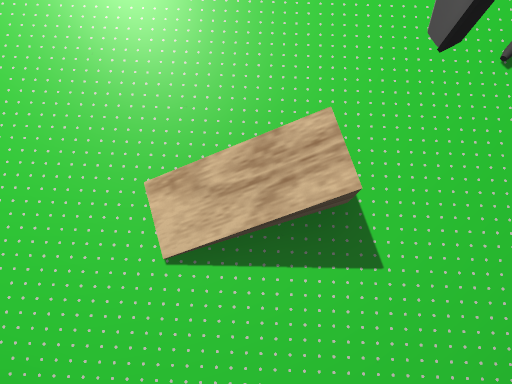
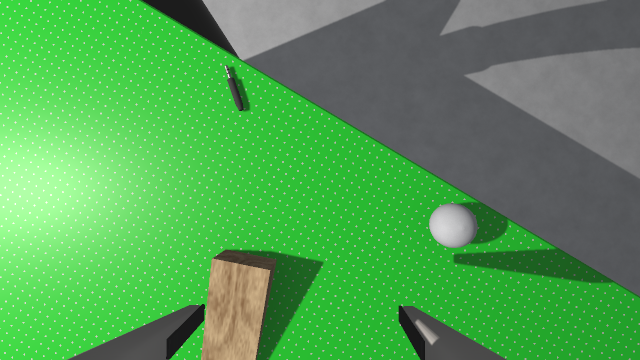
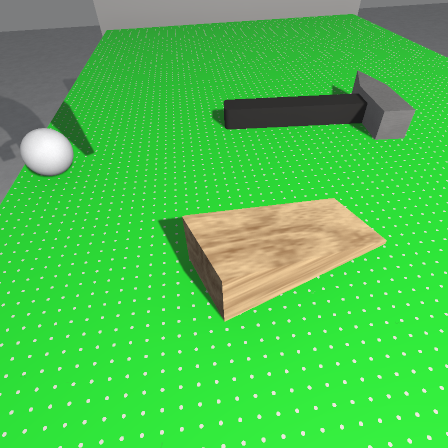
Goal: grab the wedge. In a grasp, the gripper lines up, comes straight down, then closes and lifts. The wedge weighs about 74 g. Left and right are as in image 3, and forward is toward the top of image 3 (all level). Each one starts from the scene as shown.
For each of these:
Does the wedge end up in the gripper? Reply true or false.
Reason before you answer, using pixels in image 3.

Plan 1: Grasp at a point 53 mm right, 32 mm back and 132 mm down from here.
Open fingertips: (184, 218) and (287, 316)
Their height above the table: 11 mm
Way in: clear.
The fingers overlap it by 24 mm from their tips.
Width at the pads: 52 mm
Once gripped, the pads press on it about 15° from head-on.
Weight: about 74 g
Center of mass: (267, 247), 25 mm horizontally from the middle of where it's gripped
The pads can hold that.
Answer: true

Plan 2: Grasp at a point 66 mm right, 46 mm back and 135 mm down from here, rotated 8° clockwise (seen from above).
Open fingertips: (211, 231) and (307, 353)
Their height above the table: 7 mm
Way in: clear.
The fingers overlap it by 25 mm from their tips.
Width at the pads: 50 mm
Once gripped, the pads press on it head-on.
Weight: about 74 g
Center of mass: (267, 247), 21 mm horizontally from the middle of where it's gripped
The pads can hold that.
Answer: true

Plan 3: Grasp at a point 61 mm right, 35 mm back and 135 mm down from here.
Open fingertips: (196, 224) and (302, 325)
Their height above the table: 8 mm
Way in: clear.
The fingers overlap it by 26 mm from their tips.
Width at the pads: 52 mm
Once gripped, the pads press on it about 10° from head-on.
Weight: about 74 g
Center of mass: (267, 247), 21 mm horizontally from the middle of where it's gripped
The pads can hold that.
Answer: true

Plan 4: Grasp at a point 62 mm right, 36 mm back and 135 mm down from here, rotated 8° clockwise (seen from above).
Open fingertips: (206, 221) and (296, 333)
Their height above the table: 8 mm
Way in: clear.
The fingers overlap it by 24 mm from their tips.
Width at the pads: 50 mm
Once gripped, the pads press on it head-on.
Weight: about 74 g
Center of mass: (267, 247), 19 mm horizontally from the middle of where it's gripped
The pads can hold that.
Answer: true

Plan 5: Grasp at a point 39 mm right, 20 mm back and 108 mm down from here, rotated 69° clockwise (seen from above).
Open fingertips: (148, 278) and (243, 175)
Their height above the table: 35 mm
Way in: clear.
The fingers overlap it by 2 mm from their tips.
They meet a corner or a slope.
That's too steep for friction to hold.
Answer: false
